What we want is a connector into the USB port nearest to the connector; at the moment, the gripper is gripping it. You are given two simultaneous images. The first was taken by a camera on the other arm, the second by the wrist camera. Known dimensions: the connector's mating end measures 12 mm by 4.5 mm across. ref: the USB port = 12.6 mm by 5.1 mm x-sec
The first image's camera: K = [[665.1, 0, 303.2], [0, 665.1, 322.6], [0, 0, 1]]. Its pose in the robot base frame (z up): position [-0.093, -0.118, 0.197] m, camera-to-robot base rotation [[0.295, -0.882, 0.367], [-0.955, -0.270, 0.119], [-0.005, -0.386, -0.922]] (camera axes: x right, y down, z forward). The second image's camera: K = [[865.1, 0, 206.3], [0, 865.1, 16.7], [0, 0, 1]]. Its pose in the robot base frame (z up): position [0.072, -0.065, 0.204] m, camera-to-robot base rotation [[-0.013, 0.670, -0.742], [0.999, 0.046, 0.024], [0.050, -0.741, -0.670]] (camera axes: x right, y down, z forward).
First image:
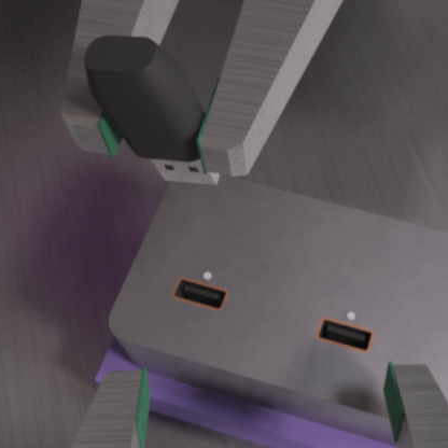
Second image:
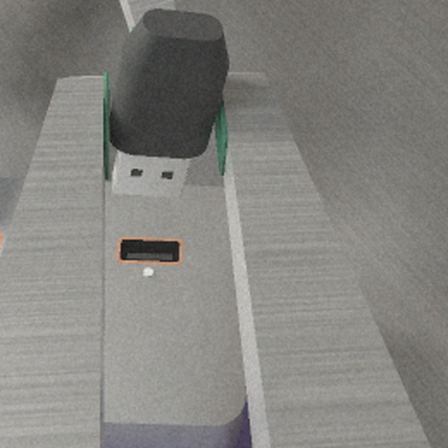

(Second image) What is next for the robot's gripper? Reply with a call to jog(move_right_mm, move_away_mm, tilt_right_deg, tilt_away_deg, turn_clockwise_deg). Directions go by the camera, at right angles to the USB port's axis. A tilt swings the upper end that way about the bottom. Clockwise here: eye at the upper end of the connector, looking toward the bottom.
jog(0.8, 11.0, -9, -6, 5)

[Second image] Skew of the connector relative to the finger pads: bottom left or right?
left

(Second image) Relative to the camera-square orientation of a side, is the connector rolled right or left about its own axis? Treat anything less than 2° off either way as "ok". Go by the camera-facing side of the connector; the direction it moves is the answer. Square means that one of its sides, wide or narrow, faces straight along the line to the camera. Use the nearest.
right
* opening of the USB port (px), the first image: [200, 294]
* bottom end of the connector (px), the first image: [193, 173]
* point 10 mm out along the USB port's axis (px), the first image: [194, 276]
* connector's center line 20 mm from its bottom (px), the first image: [157, 115]
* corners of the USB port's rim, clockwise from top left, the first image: [180, 279], [226, 291], [220, 309], [173, 296]
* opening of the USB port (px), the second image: [149, 250]
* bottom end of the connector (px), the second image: [146, 186]
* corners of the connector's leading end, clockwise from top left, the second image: [112, 174], [179, 179], [180, 198], [112, 194]
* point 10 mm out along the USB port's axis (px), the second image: [150, 223]
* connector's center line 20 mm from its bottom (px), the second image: [165, 103]
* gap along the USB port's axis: 37 mm
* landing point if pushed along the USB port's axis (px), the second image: [145, 297]
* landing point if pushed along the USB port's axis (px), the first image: [215, 257]

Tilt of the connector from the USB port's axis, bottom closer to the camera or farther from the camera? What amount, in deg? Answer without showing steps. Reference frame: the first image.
0°
